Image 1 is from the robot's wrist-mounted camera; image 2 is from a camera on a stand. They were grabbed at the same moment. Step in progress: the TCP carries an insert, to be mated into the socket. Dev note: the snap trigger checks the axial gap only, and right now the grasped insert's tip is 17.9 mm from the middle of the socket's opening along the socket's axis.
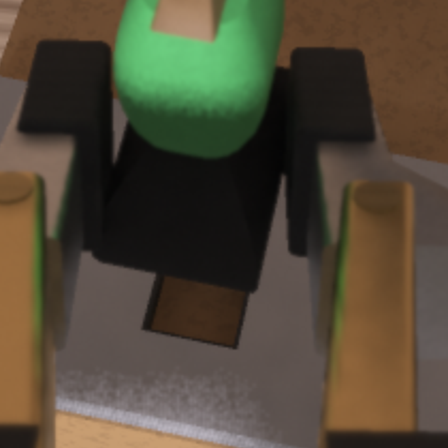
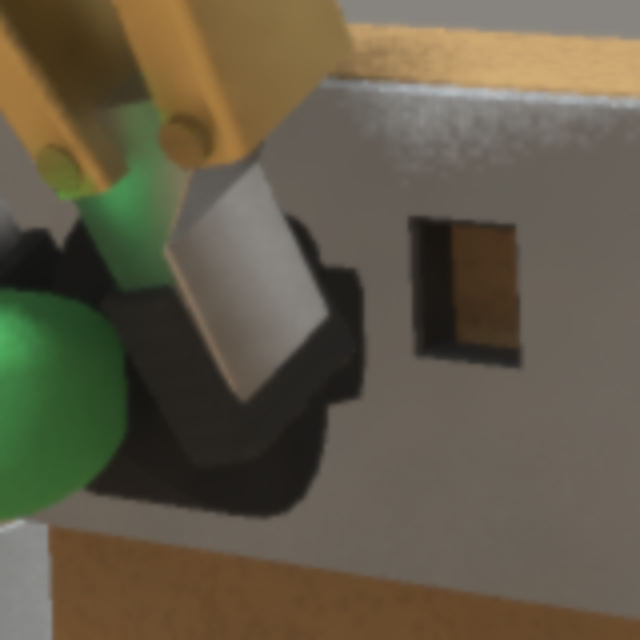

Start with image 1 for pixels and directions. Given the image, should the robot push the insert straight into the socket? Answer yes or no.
Yes. It's lined up and straight, so push it straight in.
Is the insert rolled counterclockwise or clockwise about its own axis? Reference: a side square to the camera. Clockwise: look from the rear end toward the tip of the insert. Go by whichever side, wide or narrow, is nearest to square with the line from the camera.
Clockwise
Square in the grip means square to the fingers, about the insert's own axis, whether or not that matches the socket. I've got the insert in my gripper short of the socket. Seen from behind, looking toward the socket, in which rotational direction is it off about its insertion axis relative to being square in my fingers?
Clockwise
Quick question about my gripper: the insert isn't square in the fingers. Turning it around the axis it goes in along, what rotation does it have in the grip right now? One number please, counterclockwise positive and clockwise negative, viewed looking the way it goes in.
-11°
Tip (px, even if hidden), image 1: [200, 239]
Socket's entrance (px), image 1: [199, 295]
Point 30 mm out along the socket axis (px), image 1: [200, 195]
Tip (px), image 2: [337, 321]
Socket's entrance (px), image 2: [464, 291]
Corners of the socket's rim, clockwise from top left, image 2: [413, 222], [510, 231], [516, 361], [419, 350]
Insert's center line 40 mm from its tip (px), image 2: [23, 395]
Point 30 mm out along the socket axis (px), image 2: [247, 342]
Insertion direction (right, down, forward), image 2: [0.64, -0.05, 0.77]
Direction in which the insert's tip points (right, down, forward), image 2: [0.64, -0.06, 0.77]
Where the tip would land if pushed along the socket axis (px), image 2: [464, 291]
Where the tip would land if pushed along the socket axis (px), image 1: [199, 295]
